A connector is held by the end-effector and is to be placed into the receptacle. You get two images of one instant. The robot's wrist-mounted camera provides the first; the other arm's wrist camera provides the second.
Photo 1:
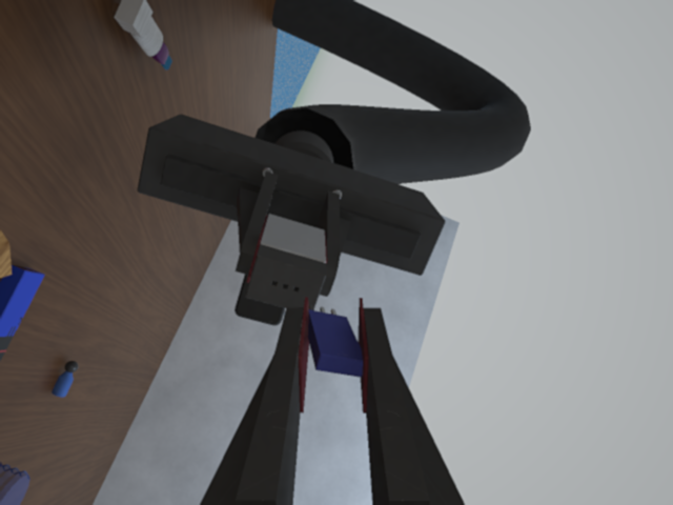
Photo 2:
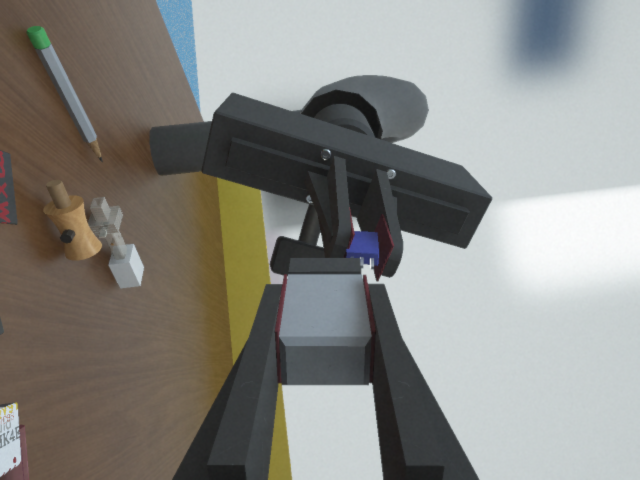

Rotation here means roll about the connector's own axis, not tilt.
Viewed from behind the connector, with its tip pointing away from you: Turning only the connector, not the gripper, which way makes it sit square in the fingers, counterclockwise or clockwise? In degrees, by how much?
counterclockwise, 15.0°

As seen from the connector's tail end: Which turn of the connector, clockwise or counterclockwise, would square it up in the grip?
counterclockwise

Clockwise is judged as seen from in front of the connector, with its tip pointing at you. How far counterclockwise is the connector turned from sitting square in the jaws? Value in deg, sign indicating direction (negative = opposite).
15.0

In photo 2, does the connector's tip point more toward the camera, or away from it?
toward

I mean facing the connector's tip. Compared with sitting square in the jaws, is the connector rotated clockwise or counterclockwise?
counterclockwise
